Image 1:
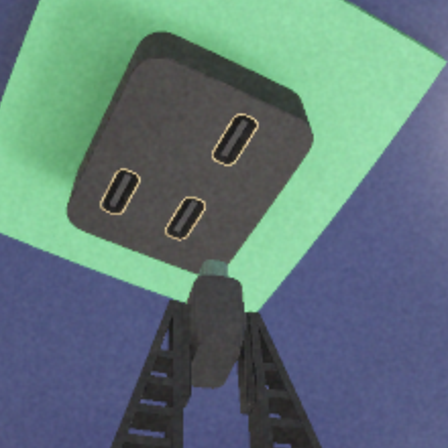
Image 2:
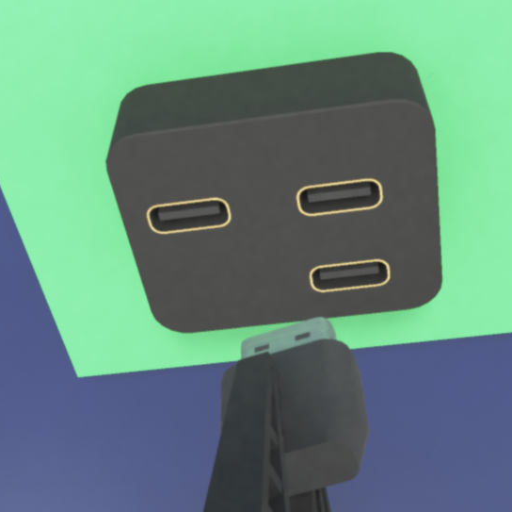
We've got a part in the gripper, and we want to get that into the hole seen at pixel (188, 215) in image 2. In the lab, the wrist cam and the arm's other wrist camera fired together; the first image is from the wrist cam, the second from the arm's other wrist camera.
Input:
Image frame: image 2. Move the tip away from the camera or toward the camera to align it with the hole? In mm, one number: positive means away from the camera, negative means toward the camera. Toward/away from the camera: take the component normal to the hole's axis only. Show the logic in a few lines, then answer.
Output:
Image 2: tip at (288, 339), hole at (188, 215)
Image 1: tip at (208, 282), hole at (234, 140)
Let g be the gap along the axis, d the offset away from image 2's camera, and s the offset to the right in image 2
s ≈ 17.8 mm
In image 2 it looks 17.5 mm out along the axis: 0.63 g + 0.77 d - 0.07 s = 17.5
In image 1 it looks 31.8 mm out along the axis: 0.51 g - 0.61 d + 0.61 s = 31.8
Solving: g = 35.5 mm, d = -4.7 mm
Answer: 4.7
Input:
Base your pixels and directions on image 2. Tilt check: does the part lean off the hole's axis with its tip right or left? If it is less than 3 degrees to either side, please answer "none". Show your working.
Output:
Tip at (288, 339)
20 mm back along its center line: (295, 447)
If it were straight, that would be at (292, 450)
The difference has a component of 2.4 px right
At about 7.36 px/mm, that's 2.4 / 7.36 = 0.3 mm
Its rear end leans asin(0.3 / 20) = 1° that way, so its tip points left
Answer: none
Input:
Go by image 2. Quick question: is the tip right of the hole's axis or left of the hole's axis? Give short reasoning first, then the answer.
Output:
Tip at (288, 339), hole at (188, 215)
Gap along the axis ≈ 35.5 mm
Pushed straight in, it lands at (282, 199)
Its miss has a component of 92.6 px right
Scale that way ≈ 5.22 px/mm
Offset = 92.6 / 5.22 = 17.7 mm
Answer: right
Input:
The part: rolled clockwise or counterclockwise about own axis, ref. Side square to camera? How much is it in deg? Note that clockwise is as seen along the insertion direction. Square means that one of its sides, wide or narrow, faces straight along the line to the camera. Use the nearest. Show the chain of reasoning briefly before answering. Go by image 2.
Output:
Across its tip, its midline runs from (243, 352) to (333, 326)
Square to the camera, that would run from (240, 342) to (335, 336)
So it's rolled about 18° counterclockwise
Answer: 18 degrees counterclockwise
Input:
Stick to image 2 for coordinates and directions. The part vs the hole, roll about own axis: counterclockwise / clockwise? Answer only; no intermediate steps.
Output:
counterclockwise
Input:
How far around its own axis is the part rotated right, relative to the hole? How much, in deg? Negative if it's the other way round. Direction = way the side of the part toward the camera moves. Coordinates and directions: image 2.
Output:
-13
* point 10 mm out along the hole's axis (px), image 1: (236, 160)
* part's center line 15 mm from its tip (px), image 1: (210, 332)
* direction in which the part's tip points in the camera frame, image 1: [0.00, -0.53, 0.85]
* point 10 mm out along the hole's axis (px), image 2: (185, 250)
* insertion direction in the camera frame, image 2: [0.02, -0.56, 0.83]
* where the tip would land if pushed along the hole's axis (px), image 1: (206, 192)
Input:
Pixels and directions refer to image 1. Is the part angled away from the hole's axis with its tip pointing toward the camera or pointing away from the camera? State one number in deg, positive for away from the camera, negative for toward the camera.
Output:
-2
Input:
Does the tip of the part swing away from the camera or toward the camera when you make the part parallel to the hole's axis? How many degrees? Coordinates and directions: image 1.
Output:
2 degrees away
